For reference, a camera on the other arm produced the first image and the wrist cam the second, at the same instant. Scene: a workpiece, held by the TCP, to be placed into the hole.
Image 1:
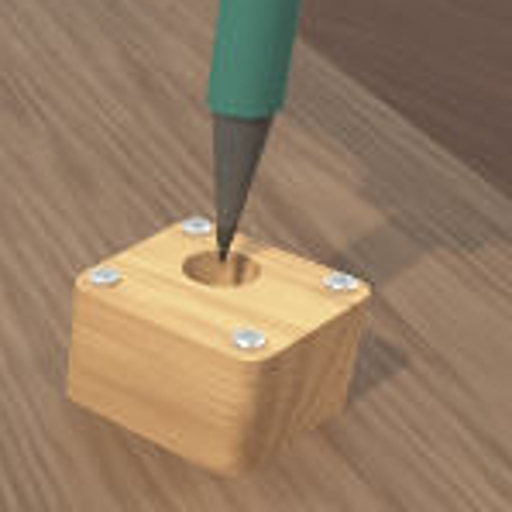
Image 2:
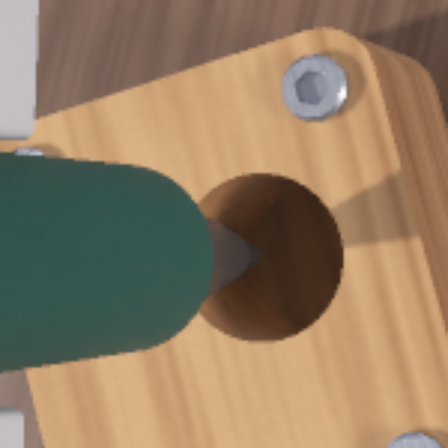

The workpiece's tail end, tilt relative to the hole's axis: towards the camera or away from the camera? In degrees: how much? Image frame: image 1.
0°
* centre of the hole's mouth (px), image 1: (221, 268)
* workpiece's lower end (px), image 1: (221, 260)
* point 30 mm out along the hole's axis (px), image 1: (242, 124)
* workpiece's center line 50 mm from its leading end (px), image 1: (259, 6)
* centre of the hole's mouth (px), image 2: (259, 257)
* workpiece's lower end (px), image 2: (254, 254)
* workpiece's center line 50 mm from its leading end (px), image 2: (25, 261)
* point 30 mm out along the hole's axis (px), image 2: (142, 262)
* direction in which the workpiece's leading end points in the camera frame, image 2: [0.46, -0.01, 0.89]
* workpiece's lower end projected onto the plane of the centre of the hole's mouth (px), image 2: (259, 254)
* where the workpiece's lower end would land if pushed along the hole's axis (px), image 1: (220, 268)
